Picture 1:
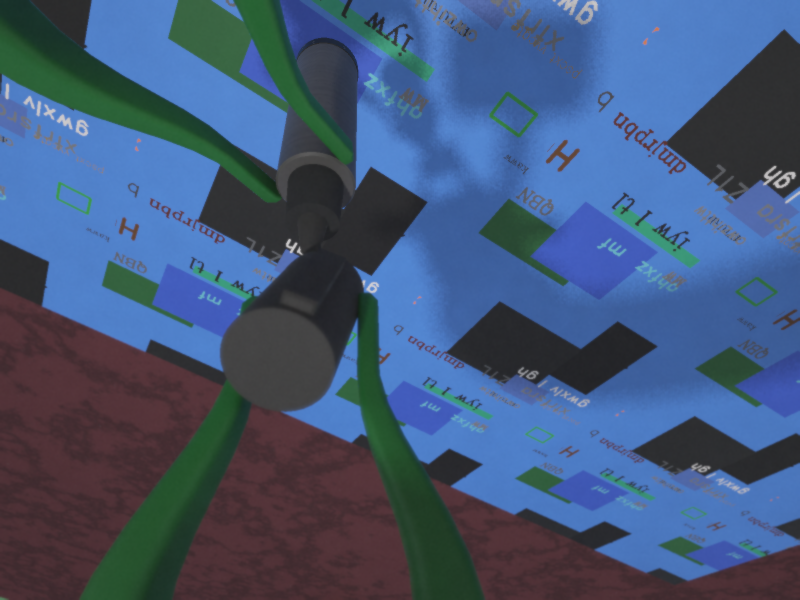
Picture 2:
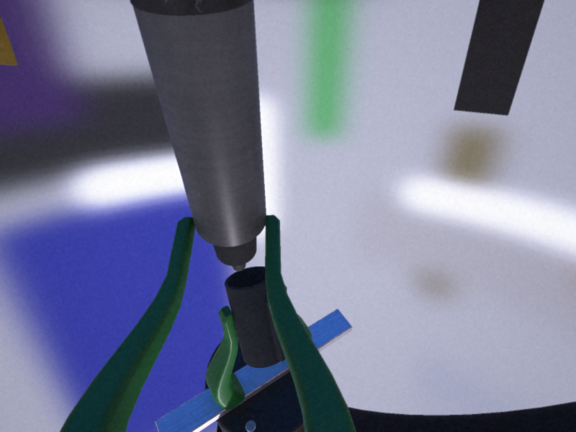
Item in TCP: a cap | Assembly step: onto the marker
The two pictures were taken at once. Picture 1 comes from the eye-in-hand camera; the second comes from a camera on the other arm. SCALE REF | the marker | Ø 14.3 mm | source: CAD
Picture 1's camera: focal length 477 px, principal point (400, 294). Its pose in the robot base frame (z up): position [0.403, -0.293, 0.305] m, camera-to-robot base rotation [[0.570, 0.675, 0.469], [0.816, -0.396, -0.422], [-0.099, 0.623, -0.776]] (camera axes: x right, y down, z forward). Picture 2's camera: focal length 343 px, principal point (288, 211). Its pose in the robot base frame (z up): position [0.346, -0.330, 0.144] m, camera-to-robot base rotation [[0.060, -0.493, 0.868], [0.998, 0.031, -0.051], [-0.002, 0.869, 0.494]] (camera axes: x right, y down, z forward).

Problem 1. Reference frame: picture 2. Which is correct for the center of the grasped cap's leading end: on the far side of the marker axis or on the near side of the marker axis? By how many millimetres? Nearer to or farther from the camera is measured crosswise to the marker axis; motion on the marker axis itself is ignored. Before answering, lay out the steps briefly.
Picture 2: leading end at (249, 276), marker at (239, 265)
Picture 1: leading end at (323, 291), marker at (309, 250)
Let g be the gap along the axis, d the offset away from picture 2's camera, and s the offset to the right in picture 2
s ≈ 2.8 mm
In picture 2 it looks 4.5 mm out along the axis: 0.59 g - 0.81 d + 0.02 s = 4.5
In picture 1 it looks 8.3 mm out along the axis: 0.74 g + 0.57 d - 0.35 s = 8.3
Solving: g = 10.7 mm, d = 2.3 mm
Final answer: far side, 2.3 mm

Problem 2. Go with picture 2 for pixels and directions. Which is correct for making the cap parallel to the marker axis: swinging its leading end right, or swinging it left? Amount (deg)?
right, 4°

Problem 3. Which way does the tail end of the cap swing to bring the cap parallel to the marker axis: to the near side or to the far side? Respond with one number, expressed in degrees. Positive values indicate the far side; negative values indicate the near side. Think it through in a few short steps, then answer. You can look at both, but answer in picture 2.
Leading end at (249, 276)
30 mm back along its center line: (265, 347)
If it were straight, that would be at (254, 316)
The difference has a component of 37.4 px to the near side
At about 2.35 px/mm, that's 37.4 / 2.35 = 15.9 mm
Its tail end leans asin(15.9 / 30) = 32° that way, so its leading end points to the far side
Final answer: 32
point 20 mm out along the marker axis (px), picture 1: (303, 323)
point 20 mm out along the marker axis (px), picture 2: (244, 297)
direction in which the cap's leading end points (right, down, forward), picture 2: [-0.18, -0.95, -0.25]
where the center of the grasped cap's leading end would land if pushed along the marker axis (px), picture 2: (246, 258)
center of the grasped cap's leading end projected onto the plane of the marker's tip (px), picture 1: (325, 254)
